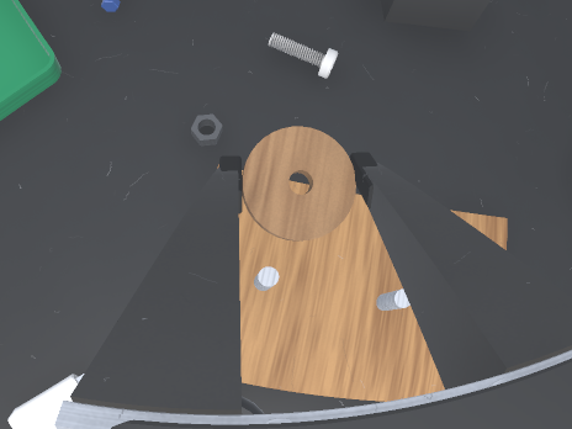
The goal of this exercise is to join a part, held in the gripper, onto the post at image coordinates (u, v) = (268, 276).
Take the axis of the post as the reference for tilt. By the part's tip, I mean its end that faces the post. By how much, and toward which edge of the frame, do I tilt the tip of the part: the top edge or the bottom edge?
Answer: 9° toward the bottom edge
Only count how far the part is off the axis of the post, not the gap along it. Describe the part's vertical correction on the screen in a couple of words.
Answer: Move it down
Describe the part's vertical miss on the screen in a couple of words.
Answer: Too far up
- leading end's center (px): [297, 184]
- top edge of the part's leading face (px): [296, 130]
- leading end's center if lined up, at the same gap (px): [271, 273]
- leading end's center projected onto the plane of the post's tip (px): [293, 192]
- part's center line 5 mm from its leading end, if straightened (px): [299, 180]
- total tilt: 10 degrees
